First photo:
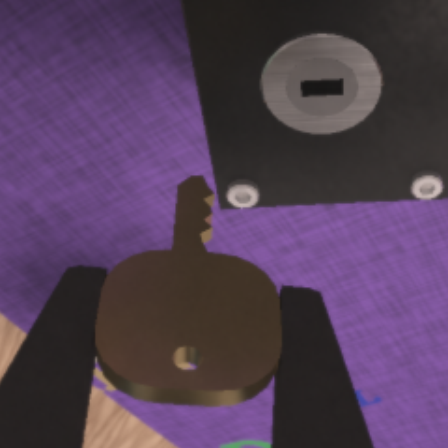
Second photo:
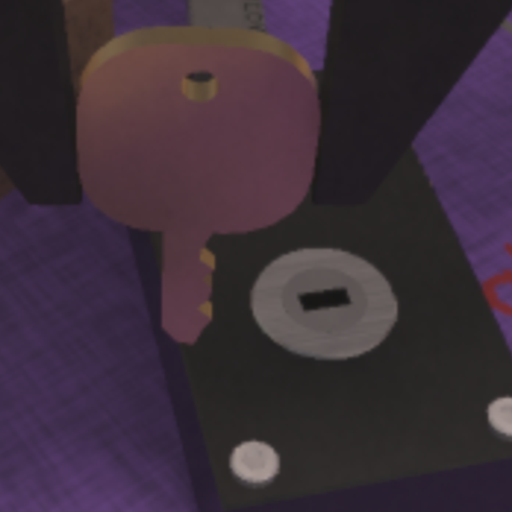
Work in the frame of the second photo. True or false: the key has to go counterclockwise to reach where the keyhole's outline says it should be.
True.
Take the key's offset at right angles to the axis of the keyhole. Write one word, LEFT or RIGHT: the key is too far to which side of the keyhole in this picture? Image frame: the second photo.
LEFT
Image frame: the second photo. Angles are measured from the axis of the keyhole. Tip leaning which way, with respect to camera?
Toward the camera.
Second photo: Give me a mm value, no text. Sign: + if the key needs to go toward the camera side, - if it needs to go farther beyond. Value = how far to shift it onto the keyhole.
-17.2
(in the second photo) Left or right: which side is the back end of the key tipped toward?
Right
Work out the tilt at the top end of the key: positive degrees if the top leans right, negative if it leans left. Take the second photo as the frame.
+2°
